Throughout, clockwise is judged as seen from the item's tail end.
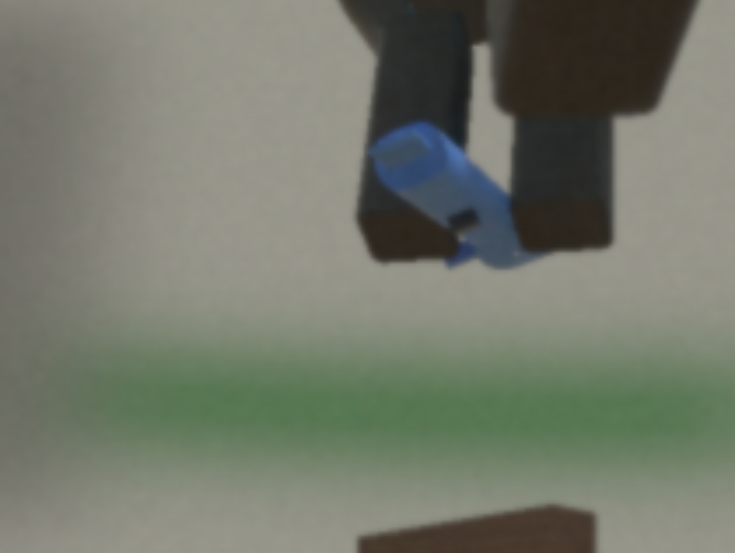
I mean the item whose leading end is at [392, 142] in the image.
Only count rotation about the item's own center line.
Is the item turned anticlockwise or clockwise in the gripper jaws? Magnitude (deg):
clockwise, 18°
